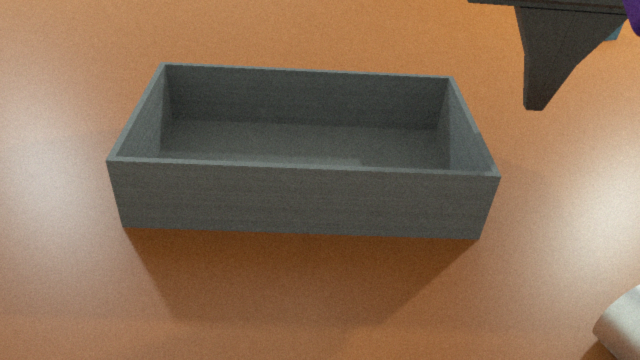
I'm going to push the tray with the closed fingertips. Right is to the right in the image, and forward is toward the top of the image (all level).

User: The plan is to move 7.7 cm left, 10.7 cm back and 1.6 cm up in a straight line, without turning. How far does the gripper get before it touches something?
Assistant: All the way
